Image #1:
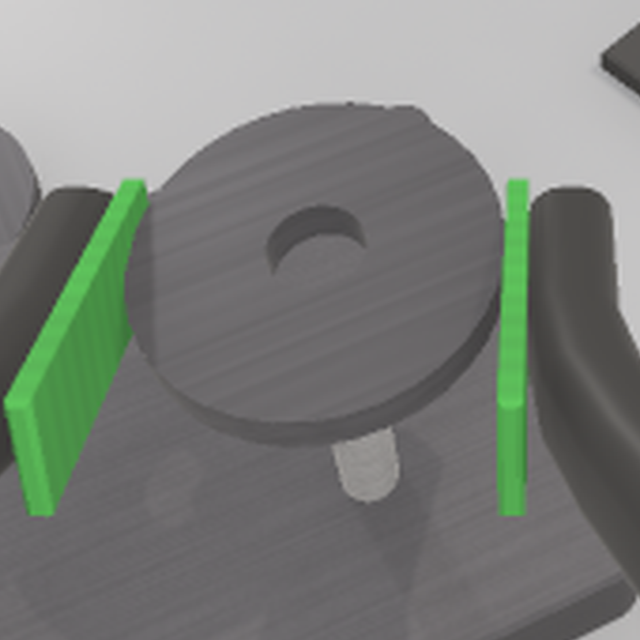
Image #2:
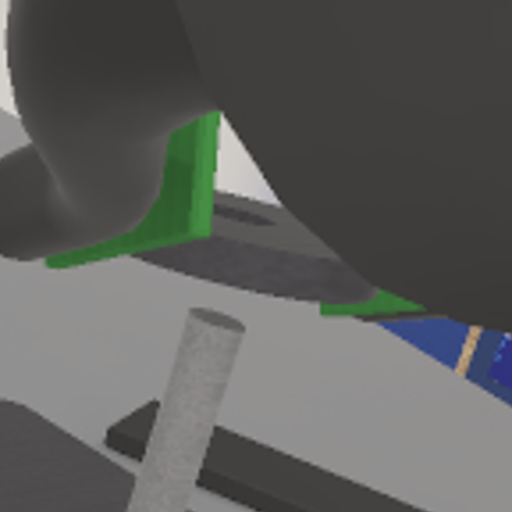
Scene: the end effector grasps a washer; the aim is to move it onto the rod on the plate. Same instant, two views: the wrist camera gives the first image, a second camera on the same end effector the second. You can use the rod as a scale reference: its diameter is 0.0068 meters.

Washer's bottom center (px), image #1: (324, 275)
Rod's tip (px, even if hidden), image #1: (336, 326)
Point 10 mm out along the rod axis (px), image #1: (324, 272)
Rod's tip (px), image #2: (217, 319)
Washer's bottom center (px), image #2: (226, 254)
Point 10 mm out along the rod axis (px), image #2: (243, 235)
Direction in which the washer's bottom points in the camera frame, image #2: [-0.19, 0.93, 0.31]
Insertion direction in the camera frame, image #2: [-0.25, 0.91, 0.33]
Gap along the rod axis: 7 mm
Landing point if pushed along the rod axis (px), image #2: (208, 314)
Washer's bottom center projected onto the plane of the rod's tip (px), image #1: (332, 313)

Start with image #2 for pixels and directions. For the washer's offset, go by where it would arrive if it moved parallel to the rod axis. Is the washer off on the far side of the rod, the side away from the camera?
Yes

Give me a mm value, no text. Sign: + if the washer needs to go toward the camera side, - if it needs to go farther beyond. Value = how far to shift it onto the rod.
1

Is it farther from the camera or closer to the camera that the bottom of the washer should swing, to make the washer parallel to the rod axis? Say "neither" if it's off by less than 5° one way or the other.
neither

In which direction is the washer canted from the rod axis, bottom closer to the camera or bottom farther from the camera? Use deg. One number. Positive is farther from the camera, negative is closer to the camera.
-1

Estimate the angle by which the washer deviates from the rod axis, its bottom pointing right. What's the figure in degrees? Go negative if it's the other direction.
3

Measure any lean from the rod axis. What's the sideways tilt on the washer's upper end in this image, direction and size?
Left, 3°

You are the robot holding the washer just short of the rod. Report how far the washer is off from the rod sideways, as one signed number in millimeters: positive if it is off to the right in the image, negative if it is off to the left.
-1 mm

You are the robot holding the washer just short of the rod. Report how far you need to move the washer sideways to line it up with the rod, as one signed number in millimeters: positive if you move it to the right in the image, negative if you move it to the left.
+1 mm

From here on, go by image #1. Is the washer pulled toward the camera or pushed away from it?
pushed
